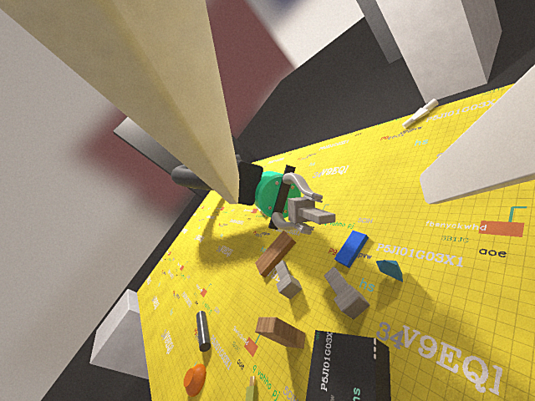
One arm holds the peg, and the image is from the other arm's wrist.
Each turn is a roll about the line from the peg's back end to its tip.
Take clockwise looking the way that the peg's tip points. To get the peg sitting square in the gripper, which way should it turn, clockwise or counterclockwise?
Counterclockwise
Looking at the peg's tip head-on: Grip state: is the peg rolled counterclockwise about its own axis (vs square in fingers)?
Yes
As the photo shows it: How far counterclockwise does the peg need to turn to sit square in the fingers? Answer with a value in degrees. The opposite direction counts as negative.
-17.8
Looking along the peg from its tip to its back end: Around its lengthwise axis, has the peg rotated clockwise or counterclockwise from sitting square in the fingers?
Counterclockwise
